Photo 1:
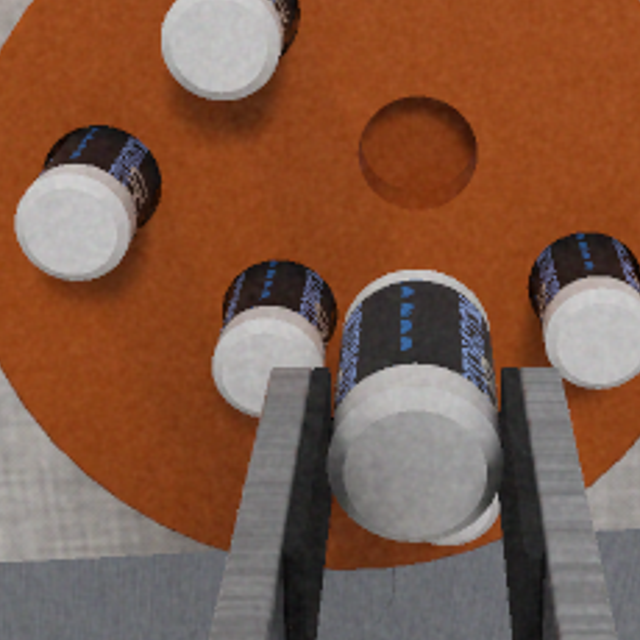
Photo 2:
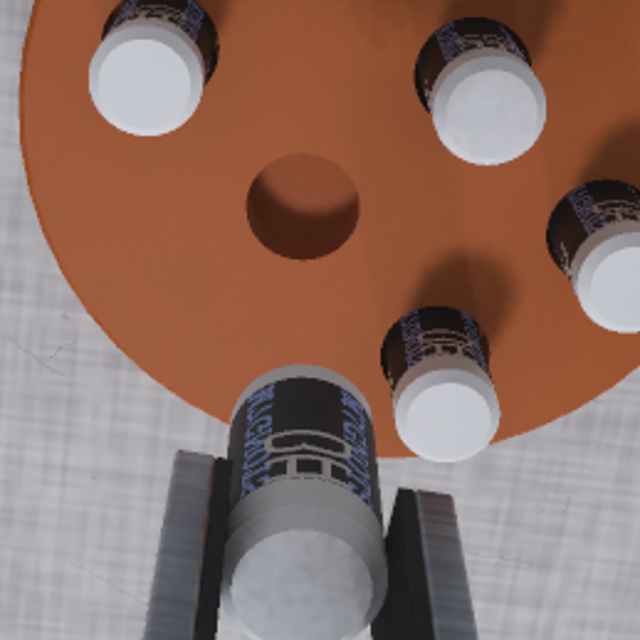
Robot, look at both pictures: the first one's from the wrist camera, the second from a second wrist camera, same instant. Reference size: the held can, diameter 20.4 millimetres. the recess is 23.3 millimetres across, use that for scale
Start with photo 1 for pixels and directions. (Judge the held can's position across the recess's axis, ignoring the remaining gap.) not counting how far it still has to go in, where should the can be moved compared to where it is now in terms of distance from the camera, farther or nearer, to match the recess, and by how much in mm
farther, 0.9 mm
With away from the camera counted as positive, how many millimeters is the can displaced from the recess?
-0.9 mm
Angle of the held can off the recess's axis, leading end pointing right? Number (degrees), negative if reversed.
0
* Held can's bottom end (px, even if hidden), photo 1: (416, 331)
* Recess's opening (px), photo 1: (417, 153)
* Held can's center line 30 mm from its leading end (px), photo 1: (415, 435)
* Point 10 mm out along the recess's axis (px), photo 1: (417, 169)
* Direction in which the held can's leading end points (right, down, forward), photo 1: [-0.02, -0.34, 0.94]
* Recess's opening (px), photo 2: (302, 207)
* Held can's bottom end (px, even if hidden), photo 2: (301, 421)
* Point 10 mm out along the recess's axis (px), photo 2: (302, 225)
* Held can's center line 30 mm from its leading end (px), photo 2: (301, 544)
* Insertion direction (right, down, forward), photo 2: [0.00, -0.31, 0.95]
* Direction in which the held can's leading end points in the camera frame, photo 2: [0.00, -0.31, 0.95]
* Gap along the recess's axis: 85.6 mm
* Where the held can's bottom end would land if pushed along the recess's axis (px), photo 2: (302, 211)
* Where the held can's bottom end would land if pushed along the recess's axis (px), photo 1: (417, 149)
